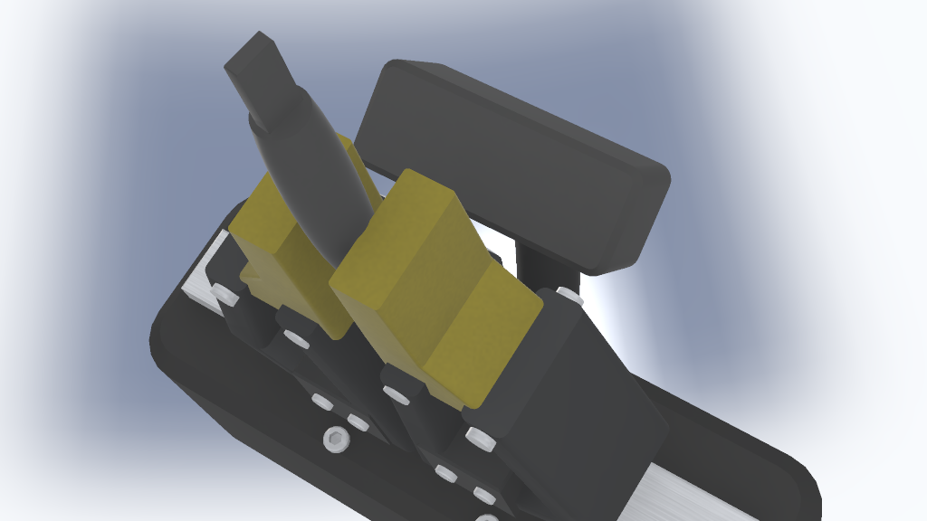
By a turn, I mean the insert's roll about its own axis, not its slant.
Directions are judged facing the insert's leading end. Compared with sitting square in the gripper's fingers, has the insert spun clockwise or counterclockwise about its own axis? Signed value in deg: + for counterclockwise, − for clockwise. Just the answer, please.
-9

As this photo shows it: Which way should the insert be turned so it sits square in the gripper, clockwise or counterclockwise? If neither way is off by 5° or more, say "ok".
counterclockwise

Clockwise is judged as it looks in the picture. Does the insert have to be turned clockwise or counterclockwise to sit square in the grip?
counterclockwise

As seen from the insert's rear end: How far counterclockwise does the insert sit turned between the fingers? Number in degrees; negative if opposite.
9
